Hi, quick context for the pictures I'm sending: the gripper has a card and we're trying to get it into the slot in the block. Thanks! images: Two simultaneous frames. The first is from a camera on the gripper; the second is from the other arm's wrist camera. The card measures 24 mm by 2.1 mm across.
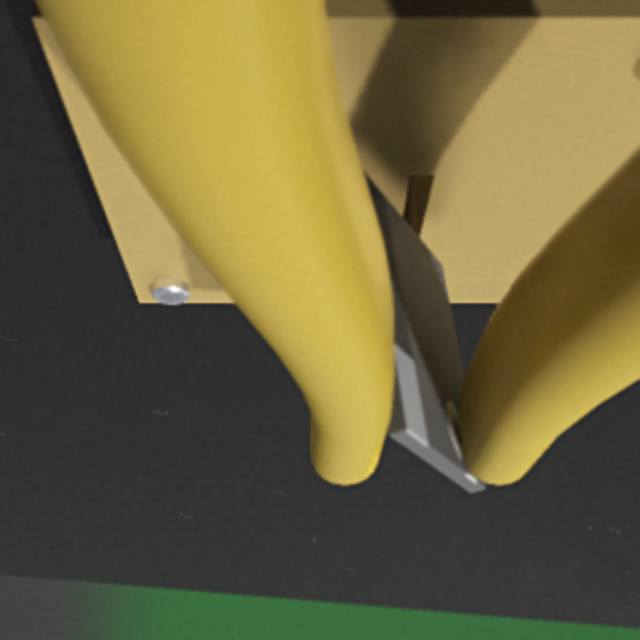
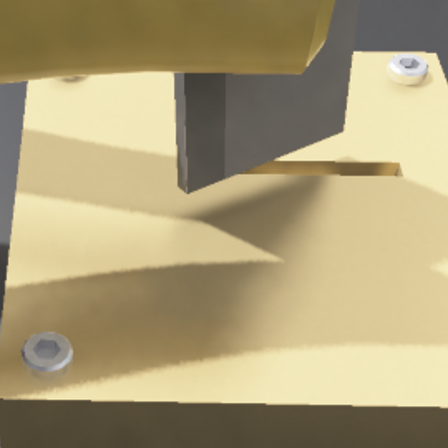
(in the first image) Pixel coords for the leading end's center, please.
[398, 223]
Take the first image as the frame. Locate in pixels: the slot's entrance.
[411, 228]
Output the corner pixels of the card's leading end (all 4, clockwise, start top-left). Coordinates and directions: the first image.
[346, 176], [363, 168], [442, 263], [427, 269]
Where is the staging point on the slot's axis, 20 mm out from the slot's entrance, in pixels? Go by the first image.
[415, 373]
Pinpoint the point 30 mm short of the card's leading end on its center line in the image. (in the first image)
[438, 448]
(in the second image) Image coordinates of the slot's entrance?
[307, 167]
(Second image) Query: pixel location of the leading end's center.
[262, 159]
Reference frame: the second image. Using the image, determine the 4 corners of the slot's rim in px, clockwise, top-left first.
[213, 159], [399, 162], [403, 176], [214, 173]
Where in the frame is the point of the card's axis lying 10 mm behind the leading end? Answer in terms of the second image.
[265, 86]
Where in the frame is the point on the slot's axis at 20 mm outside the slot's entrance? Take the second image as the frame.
[343, 26]
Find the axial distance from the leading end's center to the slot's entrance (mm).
3.1 mm
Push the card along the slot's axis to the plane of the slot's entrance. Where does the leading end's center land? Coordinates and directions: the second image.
[258, 178]
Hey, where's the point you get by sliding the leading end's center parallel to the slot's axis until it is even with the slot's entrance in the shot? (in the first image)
[397, 200]
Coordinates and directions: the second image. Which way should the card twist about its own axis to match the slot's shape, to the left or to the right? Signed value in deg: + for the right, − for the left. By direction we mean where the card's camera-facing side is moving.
-29
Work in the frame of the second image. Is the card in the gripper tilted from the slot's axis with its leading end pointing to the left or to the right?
right
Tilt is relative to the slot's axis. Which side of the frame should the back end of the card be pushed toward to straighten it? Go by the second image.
Right
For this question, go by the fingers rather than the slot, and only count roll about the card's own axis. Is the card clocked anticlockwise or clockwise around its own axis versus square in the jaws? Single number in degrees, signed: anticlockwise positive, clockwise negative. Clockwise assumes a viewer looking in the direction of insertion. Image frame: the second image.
29
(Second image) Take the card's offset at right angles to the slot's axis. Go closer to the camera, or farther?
Farther.
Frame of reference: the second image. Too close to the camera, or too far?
Too close.
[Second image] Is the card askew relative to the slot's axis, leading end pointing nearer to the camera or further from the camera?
nearer
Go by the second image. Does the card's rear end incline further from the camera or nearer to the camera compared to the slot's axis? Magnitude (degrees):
further, 5°
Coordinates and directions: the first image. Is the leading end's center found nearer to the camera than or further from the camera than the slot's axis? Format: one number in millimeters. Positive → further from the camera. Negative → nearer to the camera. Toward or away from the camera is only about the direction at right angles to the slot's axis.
-6.9
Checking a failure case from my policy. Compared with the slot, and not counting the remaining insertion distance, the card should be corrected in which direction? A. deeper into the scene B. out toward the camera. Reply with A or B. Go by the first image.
A
